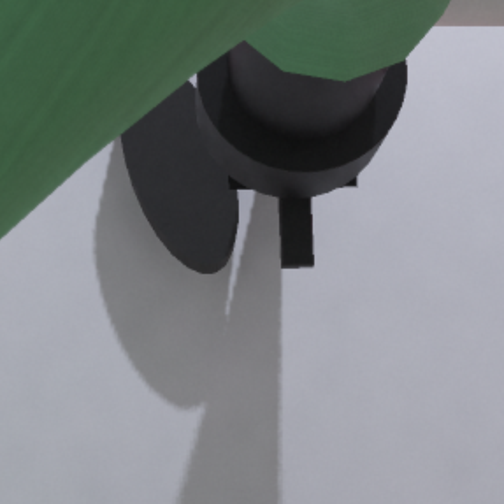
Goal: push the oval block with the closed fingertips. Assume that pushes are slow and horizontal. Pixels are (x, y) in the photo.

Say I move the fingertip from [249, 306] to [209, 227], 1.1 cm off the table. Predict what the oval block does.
It slides along with almost no turn.
